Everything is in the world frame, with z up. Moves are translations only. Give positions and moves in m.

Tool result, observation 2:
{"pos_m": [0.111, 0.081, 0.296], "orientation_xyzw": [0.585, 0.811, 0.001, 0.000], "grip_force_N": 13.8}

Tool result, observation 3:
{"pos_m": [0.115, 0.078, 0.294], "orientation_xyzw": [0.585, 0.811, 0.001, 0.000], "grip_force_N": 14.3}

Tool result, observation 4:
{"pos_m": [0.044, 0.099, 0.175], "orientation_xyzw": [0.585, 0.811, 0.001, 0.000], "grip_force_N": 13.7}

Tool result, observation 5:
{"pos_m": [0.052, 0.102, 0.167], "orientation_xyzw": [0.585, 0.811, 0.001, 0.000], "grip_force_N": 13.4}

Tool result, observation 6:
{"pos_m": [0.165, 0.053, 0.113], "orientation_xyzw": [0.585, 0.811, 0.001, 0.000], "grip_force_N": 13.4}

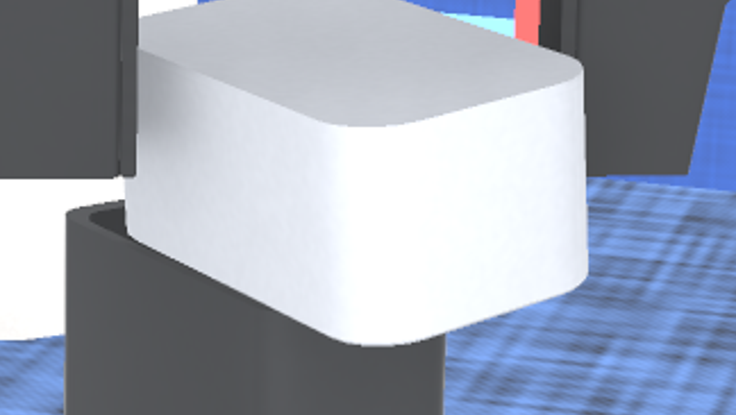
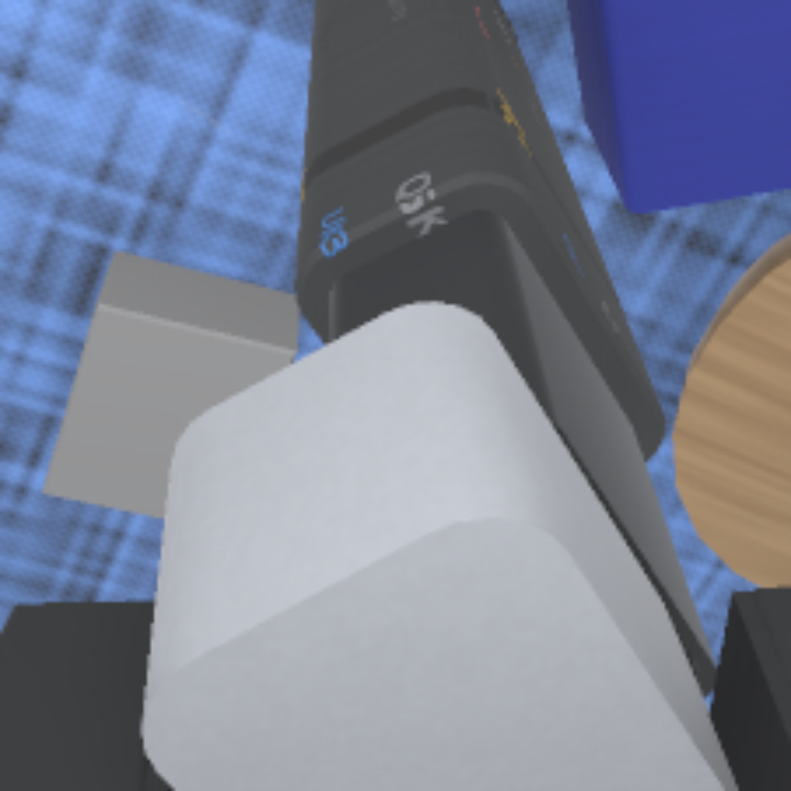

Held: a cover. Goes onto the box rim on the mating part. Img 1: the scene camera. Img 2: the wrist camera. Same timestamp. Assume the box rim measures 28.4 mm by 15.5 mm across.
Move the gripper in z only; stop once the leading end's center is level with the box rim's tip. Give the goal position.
[0.165, 0.053, 0.112]
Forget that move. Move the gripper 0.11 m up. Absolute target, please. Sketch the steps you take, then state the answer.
Now at [0.165, 0.053, 0.113]
Move by [0.000, 0.000, 0.110]
x: 0.165 + 0.000 = 0.165
y: 0.053 + 0.000 = 0.053
z: 0.113 + 0.110 = 0.223
Answer: [0.165, 0.053, 0.223]
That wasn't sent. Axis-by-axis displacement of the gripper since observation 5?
[0.113, -0.049, -0.054]
